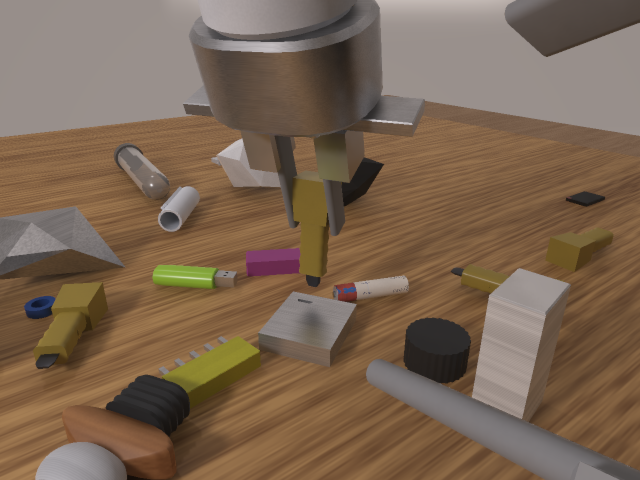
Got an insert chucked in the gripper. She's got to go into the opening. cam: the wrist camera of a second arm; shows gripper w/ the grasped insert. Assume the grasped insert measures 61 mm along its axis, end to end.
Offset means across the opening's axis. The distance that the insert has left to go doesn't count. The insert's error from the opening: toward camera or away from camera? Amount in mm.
Away from camera, 2.9 mm.
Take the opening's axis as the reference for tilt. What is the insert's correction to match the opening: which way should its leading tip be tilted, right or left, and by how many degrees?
Right, 2.6 degrees
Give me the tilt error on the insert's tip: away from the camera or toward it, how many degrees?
Toward the camera, 3.0°
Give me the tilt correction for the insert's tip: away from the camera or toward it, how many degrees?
Away from the camera, 3.0°
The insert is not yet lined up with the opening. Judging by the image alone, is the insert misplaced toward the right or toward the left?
Toward the right
